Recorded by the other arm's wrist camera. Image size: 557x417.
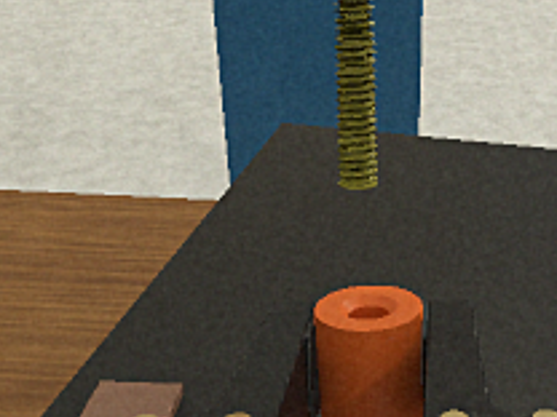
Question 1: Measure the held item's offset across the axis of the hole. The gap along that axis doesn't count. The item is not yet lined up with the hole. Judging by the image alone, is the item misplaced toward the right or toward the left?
Toward the left

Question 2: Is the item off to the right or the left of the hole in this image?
The left

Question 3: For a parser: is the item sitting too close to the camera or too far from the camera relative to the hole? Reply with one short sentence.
It is too close to the camera.
